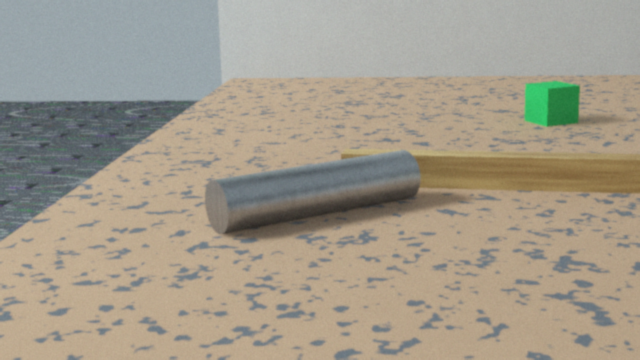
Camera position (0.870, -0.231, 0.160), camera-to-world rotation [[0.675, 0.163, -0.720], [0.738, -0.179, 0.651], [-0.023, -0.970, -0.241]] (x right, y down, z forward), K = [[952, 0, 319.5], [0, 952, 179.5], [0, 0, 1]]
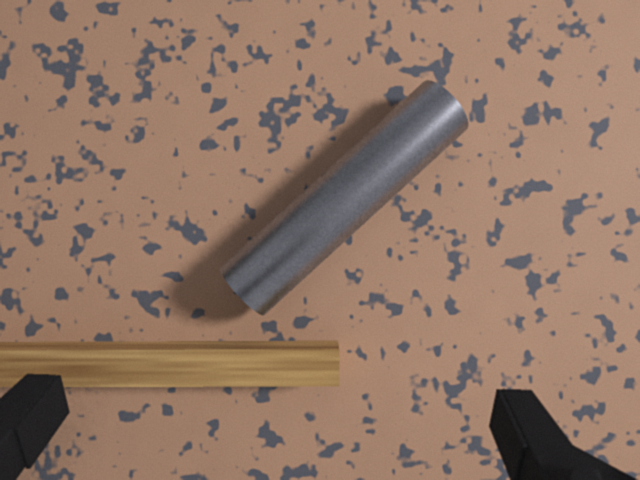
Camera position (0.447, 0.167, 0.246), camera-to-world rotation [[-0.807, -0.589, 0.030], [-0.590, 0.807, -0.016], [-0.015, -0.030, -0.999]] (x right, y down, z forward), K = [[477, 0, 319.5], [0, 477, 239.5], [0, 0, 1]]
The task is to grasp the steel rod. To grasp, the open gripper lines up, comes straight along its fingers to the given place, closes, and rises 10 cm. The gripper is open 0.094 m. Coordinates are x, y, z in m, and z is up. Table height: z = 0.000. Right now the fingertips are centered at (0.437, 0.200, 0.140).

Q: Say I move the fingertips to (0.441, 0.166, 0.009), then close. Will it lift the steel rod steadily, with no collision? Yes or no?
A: No
